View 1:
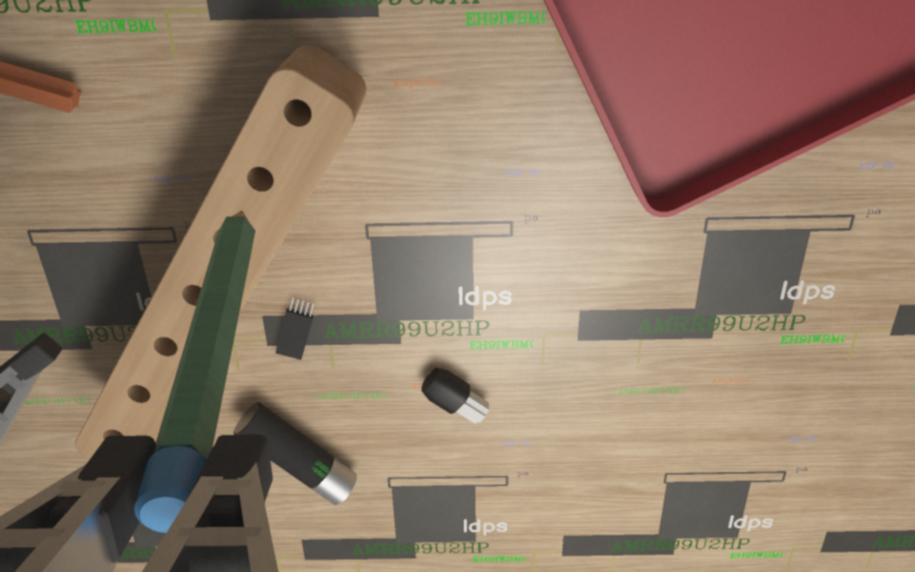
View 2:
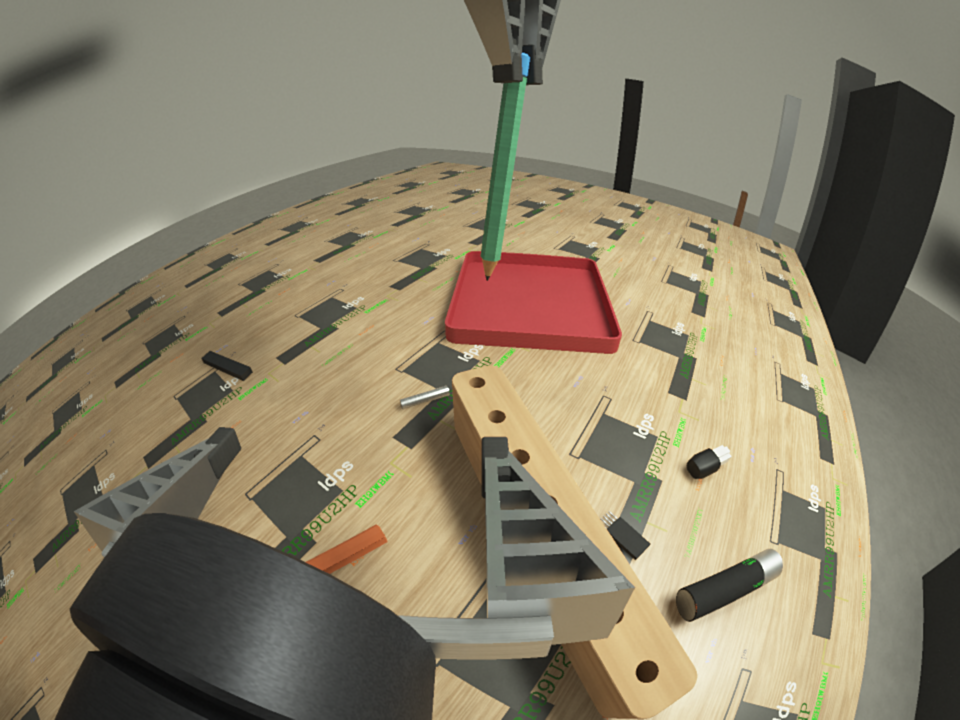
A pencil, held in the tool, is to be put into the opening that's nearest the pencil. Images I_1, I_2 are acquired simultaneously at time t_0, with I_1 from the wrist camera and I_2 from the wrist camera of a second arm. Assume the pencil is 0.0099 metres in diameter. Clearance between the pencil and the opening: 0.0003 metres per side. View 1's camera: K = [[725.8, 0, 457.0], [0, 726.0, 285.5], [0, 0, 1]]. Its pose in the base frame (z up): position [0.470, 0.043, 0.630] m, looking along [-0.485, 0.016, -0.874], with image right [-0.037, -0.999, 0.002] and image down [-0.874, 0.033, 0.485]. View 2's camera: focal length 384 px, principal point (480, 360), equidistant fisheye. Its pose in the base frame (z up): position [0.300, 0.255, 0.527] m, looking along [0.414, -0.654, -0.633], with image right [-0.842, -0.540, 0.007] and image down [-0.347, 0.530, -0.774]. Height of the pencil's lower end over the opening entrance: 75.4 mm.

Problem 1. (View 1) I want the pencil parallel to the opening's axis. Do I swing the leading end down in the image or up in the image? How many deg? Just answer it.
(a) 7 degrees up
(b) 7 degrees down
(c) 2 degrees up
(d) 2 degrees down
d
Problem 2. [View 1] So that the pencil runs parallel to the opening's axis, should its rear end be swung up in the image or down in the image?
Up
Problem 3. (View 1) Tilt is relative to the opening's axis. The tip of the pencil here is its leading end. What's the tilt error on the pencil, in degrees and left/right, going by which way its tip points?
8° left
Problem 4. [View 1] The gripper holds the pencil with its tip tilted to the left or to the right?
The tip is tilted to the left.
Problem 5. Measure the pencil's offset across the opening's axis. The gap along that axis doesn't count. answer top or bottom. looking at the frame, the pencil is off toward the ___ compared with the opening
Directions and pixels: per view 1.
bottom
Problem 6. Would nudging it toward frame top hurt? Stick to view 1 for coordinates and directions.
No
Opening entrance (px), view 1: (297, 113)
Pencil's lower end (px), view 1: (241, 212)
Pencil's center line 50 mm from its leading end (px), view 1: (218, 305)
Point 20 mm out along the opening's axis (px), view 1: (286, 129)
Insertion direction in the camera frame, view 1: [0.00, -0.49, 0.87]
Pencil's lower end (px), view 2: (487, 280)
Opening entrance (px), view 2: (477, 382)
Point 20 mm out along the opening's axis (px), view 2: (477, 357)
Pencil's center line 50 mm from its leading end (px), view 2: (500, 182)
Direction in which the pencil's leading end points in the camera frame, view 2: [-0.12, 0.83, 0.55]
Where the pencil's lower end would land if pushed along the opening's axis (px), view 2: (484, 389)
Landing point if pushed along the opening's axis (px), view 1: (293, 133)
